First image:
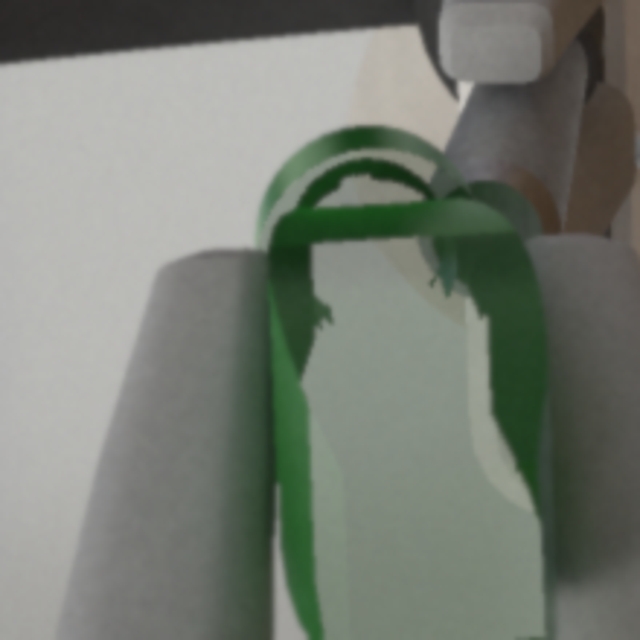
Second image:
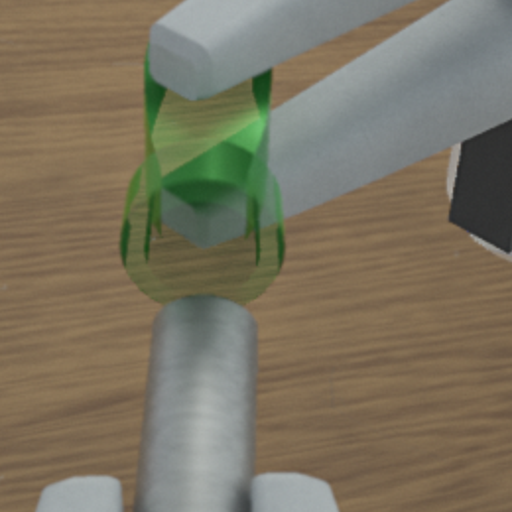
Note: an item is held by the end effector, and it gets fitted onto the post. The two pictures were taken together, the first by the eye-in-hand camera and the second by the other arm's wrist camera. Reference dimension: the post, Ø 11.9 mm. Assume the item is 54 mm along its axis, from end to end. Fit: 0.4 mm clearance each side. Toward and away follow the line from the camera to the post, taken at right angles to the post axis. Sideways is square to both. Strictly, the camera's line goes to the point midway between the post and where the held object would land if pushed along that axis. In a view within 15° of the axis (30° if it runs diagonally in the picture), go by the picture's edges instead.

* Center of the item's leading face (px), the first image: (367, 236)
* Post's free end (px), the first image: (487, 235)
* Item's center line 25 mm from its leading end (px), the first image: (393, 347)
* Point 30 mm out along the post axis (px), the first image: (440, 390)
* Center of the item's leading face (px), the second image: (202, 250)
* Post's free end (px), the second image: (205, 319)
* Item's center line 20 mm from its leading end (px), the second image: (206, 155)
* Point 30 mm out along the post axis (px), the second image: (217, 136)
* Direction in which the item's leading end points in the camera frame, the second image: [-0.03, 0.54, -0.84]
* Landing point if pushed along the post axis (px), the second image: (201, 265)
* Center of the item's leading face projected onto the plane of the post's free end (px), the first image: (372, 227)
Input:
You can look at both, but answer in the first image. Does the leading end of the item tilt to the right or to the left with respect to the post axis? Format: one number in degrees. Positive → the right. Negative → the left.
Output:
-12
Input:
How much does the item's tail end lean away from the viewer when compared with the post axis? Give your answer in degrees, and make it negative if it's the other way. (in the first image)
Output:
-7
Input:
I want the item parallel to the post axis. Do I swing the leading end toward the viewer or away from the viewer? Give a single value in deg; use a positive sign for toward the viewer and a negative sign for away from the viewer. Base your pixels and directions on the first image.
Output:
7
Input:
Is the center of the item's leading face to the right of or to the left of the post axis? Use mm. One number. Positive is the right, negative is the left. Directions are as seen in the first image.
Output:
-8.8
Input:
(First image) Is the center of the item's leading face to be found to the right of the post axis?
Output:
No
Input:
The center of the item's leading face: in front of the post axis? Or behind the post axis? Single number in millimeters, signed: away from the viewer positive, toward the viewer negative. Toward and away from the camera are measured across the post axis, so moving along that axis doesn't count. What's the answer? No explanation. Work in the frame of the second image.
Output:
-9.3
